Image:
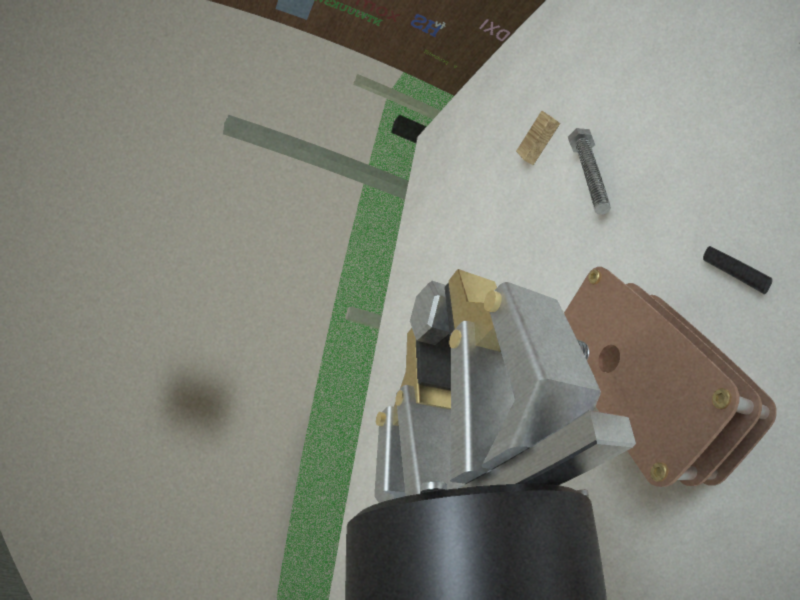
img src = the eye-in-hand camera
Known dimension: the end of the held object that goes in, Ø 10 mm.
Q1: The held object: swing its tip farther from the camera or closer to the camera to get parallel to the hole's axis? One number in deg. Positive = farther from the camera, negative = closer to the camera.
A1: 1
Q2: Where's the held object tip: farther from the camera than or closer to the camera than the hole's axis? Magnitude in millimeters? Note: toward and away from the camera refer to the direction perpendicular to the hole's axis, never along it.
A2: farther, 2.0 mm
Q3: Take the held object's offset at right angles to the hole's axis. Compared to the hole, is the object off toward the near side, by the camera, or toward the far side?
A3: Toward the far side, 2.0 mm.
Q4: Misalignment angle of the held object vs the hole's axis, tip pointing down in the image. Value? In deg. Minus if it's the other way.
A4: -1
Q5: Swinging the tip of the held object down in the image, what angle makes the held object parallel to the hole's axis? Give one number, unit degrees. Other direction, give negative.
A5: 1
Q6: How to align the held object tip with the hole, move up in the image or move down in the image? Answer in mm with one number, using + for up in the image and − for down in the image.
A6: 1.9
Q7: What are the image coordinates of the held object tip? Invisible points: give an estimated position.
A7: (580, 355)
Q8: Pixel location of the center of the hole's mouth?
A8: (609, 358)
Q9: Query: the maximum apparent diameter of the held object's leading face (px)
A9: 27 px
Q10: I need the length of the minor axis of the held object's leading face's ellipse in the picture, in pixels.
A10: 18 px
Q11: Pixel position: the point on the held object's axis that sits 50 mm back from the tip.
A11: (463, 321)
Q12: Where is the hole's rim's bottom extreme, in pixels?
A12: (604, 372)
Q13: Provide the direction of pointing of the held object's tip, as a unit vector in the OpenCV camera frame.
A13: [0.91, 0.26, 0.33]
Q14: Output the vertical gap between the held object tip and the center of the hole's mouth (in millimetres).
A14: 13.5 mm
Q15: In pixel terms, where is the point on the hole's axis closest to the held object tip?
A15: (585, 351)
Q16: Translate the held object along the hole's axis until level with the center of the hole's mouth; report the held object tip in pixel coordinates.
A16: (603, 362)
